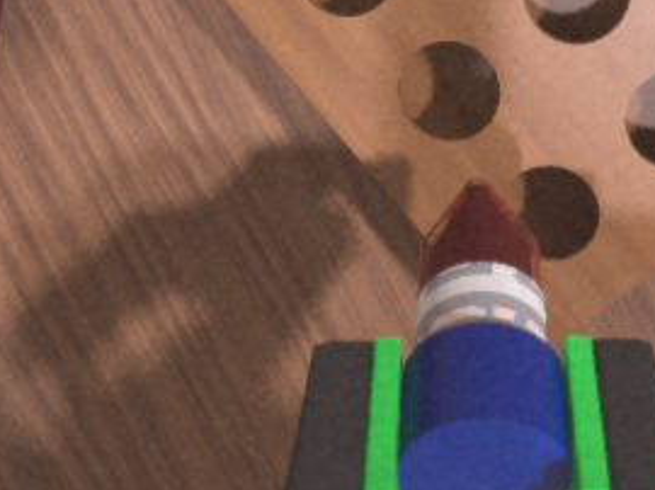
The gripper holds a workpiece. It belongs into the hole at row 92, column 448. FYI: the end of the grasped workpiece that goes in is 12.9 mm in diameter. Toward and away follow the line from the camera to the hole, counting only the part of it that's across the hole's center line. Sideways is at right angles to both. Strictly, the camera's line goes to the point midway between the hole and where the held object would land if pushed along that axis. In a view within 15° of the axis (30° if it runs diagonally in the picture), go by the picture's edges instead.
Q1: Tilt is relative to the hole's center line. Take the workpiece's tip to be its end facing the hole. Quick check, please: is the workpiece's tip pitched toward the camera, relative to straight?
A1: Yes

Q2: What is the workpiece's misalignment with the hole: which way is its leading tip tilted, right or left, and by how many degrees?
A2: Left, 15 degrees

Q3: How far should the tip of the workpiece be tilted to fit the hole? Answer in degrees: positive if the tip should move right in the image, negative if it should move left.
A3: +15°

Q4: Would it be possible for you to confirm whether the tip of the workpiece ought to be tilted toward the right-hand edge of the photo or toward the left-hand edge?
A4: It ought to be tilted toward the right-hand edge.

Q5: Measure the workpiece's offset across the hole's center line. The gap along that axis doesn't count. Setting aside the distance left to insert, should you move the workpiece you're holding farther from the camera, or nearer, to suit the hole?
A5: Nearer

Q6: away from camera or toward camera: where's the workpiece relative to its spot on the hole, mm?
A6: away from camera, 3 mm

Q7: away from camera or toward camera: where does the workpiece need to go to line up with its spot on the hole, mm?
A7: toward camera, 3 mm

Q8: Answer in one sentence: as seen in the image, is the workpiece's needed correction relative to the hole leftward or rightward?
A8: Its needed correction is leftward.

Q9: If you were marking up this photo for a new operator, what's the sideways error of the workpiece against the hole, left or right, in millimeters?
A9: Right, 8 mm
